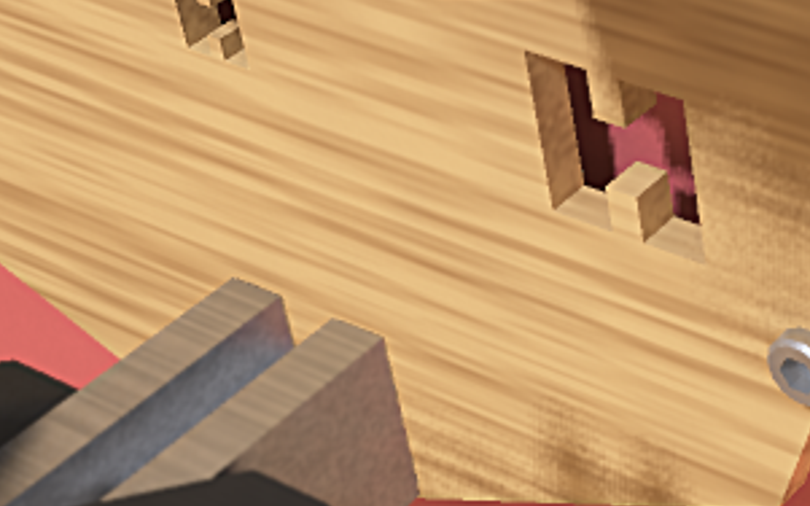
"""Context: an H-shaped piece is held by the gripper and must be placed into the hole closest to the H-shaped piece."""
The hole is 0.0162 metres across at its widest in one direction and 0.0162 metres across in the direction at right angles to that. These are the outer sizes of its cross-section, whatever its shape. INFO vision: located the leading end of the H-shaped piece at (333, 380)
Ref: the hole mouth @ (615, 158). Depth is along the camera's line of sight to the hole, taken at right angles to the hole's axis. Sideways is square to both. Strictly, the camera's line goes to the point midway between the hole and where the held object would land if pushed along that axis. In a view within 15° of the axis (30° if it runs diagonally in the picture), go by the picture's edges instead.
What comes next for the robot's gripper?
Shift the H-shaped piece 0.8 mm towards the camera. Then push it straight in.
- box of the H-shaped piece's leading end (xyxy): [253, 287, 414, 472]
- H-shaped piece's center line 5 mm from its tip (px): (280, 423)
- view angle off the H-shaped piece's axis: 62.3°
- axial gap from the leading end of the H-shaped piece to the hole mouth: 30.5 mm
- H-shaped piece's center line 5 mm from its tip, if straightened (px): (280, 423)
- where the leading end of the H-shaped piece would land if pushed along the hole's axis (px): (607, 157)
